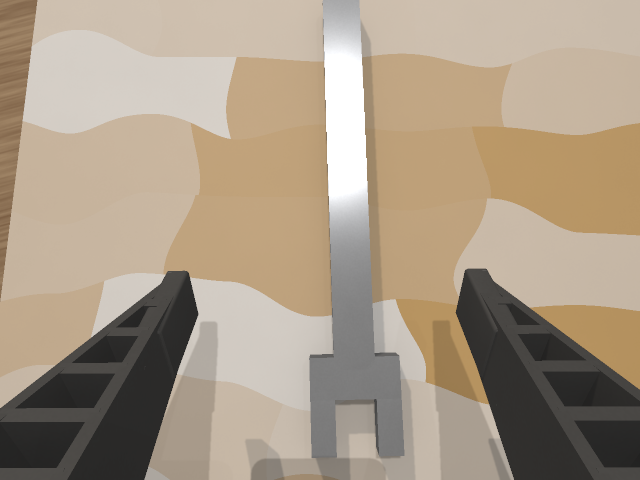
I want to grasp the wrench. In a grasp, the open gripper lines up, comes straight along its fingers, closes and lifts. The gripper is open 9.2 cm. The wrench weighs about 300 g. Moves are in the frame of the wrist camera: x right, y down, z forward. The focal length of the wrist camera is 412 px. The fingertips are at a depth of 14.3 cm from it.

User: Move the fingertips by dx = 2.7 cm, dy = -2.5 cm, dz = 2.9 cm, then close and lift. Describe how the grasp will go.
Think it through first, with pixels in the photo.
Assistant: Open fingertips: (279, 223) and (500, 221)
Their height above the table: 1.3 cm
Way in: clear.
The fingers overlap it by 0.3 cm from their tips.
Width at the pads: 1.6 cm
Once gripped, the pads press on it about 5° from head-on.
Weight: about 300 g
Center of mass: (348, 231)
The pads can hold that.
Answer: It's held firmly, and lifts cleanly.
